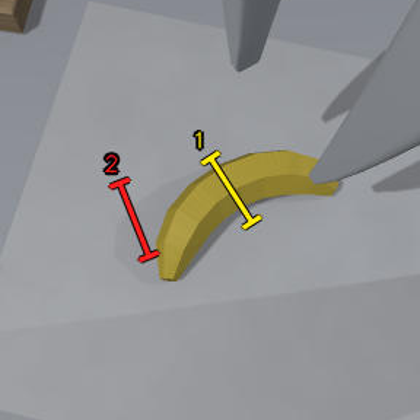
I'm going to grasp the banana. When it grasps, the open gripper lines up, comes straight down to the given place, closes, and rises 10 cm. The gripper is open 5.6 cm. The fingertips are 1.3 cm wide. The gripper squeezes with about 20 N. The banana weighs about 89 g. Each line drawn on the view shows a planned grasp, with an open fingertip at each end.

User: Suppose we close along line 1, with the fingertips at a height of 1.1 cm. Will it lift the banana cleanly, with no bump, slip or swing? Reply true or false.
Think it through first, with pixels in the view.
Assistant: Open fingertips: (210, 158) and (251, 222)
Way in: clear.
The fingers overlap it by 2.0 cm from their tips.
Width at the pads: 3.5 cm
Once gripped, the pads press on it head-on.
Weight: about 89 g
Center of mass: (235, 196), 0.8 cm horizontally from the middle of where it's gripped
The pads can hold that.
Answer: true
